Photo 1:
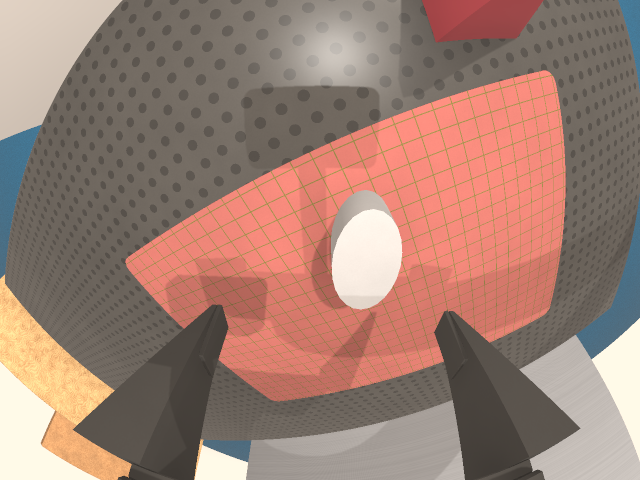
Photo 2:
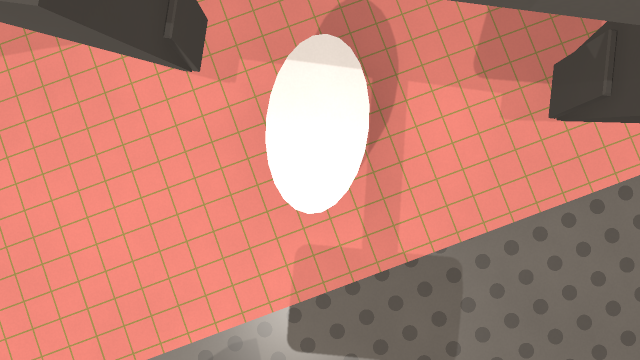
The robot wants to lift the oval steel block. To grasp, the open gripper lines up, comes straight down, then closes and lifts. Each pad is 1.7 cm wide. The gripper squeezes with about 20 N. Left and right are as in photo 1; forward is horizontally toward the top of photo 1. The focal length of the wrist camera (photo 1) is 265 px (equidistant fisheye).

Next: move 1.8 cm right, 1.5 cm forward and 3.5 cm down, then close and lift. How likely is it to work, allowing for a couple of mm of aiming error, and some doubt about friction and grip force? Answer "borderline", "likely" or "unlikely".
likely

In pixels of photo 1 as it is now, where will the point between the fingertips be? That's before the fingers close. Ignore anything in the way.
(366, 257)

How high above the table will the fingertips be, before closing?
1.9 cm
